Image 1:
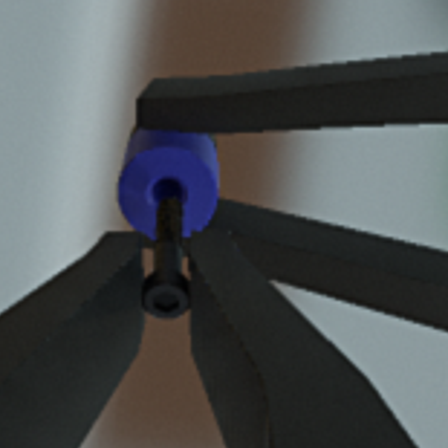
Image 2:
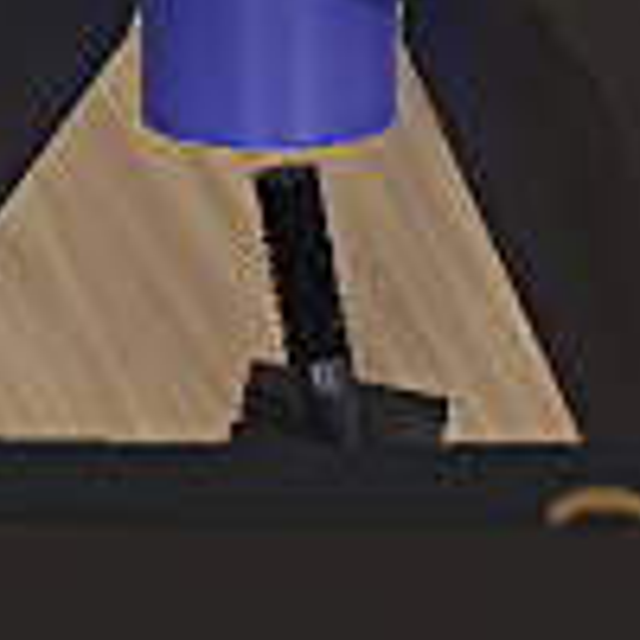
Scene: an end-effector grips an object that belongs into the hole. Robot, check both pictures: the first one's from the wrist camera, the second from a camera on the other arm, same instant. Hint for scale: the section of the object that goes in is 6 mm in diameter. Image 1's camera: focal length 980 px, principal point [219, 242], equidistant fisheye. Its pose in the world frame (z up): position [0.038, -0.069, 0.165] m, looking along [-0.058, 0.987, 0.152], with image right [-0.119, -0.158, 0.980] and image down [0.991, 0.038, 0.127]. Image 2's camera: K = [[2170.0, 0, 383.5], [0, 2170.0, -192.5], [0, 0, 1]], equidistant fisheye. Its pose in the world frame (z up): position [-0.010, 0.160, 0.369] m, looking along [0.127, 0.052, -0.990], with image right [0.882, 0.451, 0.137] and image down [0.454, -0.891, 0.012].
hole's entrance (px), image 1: [167, 194]
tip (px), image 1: [170, 208]
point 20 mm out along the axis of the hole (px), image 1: [162, 231]
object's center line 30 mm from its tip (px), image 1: [166, 293]
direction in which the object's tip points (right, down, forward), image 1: [-0.01, -0.56, 0.83]
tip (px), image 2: [284, 170]
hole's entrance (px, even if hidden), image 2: [268, 119]
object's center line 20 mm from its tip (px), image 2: [324, 386]
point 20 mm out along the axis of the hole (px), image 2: [269, 339]
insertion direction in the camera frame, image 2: [0.01, -1.00, -0.09]
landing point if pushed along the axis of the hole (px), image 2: [284, 122]
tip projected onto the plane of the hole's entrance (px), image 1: [171, 200]
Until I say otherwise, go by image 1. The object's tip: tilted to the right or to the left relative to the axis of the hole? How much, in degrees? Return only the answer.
left, 2°
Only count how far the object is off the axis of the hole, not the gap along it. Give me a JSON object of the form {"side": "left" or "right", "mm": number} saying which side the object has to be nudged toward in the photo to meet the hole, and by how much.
{"side": "left", "mm": 1.1}
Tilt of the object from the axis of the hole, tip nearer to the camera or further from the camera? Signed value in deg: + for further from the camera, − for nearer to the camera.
-10
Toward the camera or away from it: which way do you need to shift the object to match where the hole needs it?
Toward
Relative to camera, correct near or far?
Near
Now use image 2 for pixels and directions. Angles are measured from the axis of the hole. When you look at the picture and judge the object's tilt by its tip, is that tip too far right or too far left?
The tip is too far left.
